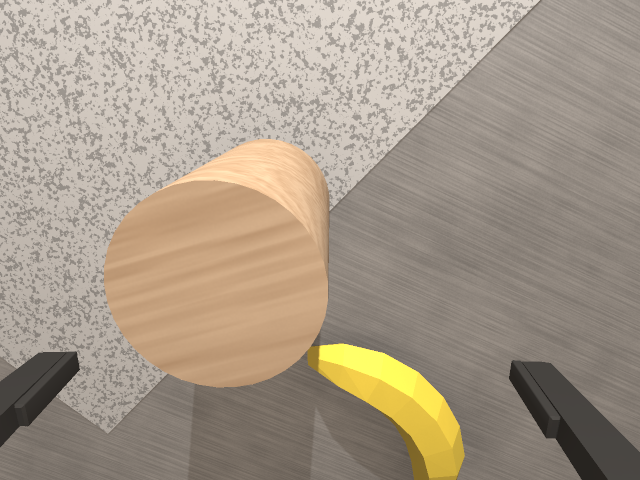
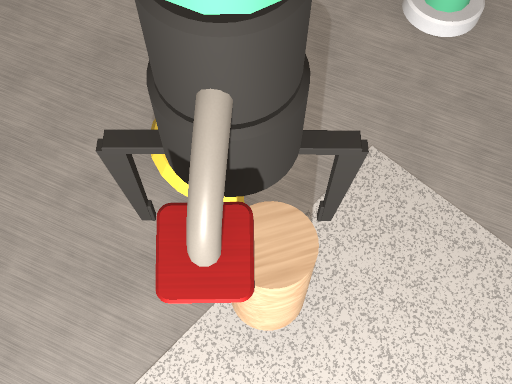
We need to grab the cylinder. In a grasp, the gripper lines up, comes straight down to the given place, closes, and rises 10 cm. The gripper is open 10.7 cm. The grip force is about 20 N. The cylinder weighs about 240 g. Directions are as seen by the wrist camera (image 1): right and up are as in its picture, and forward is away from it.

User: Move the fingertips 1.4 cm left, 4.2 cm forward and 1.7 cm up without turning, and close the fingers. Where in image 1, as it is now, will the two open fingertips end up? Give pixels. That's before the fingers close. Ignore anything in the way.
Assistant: (101, 277) and (415, 283)

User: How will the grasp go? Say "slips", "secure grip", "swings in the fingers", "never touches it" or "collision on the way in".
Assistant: secure grip

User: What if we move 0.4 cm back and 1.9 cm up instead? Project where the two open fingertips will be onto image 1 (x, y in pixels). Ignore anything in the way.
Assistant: (69, 284) and (513, 292)

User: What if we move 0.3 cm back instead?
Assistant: (73, 361) and (514, 370)

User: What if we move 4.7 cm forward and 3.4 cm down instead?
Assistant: (149, 421) and (453, 428)

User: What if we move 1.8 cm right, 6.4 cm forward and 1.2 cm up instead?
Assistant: (212, 287) and (489, 292)

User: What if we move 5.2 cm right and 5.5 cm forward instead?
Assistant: (298, 321) and (591, 326)

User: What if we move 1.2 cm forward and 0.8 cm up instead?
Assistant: (102, 321) and (490, 328)

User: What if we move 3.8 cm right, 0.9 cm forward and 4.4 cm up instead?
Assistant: (236, 187) and (639, 192)
